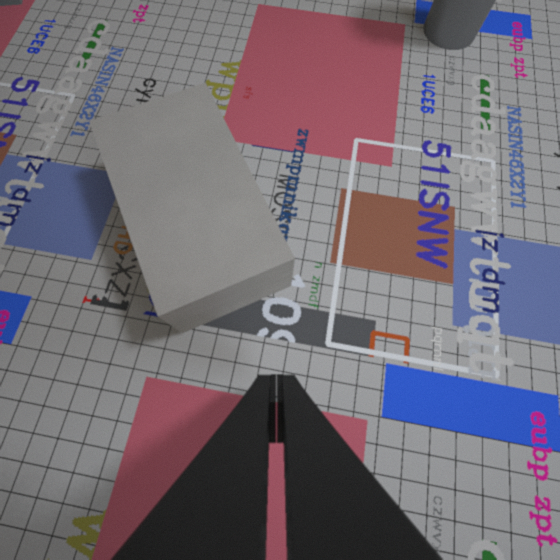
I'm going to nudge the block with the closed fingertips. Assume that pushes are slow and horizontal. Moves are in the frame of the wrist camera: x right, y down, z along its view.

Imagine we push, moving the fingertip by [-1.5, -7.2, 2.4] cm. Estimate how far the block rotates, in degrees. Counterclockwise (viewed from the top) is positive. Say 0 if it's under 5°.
13

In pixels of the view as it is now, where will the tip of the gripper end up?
[246, 230]

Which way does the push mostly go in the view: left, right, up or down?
up

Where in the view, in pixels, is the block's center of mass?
[194, 206]

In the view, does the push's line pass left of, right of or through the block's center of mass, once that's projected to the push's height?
Right of it

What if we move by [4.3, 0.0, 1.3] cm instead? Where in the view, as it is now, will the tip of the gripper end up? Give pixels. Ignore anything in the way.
[369, 382]

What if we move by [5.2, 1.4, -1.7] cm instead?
[413, 444]
